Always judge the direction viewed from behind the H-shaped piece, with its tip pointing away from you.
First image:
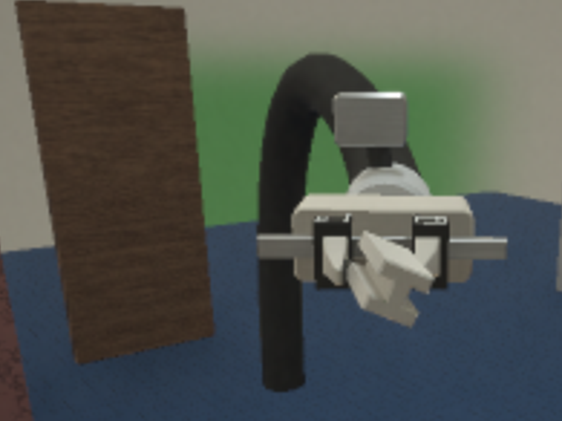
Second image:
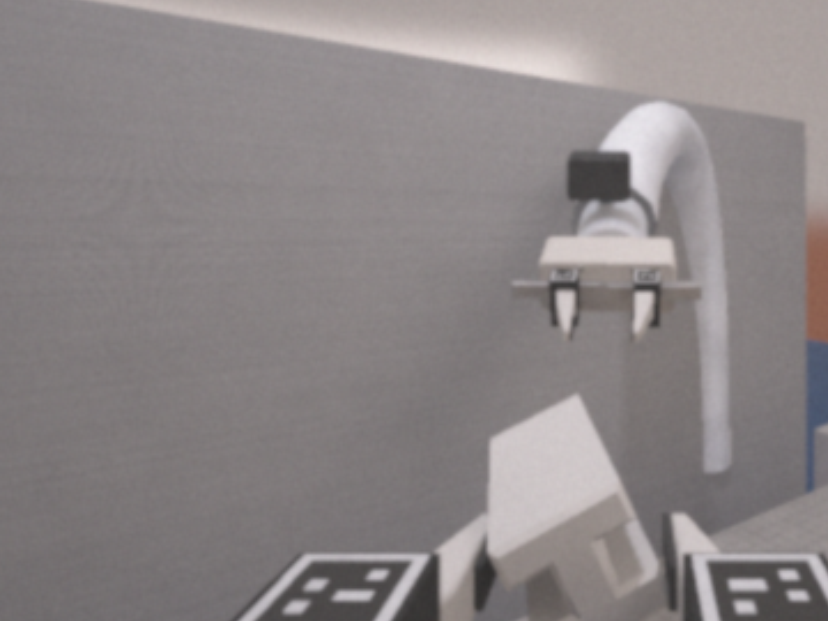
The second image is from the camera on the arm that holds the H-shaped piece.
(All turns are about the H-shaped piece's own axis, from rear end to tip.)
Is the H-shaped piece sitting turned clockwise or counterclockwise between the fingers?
Counterclockwise
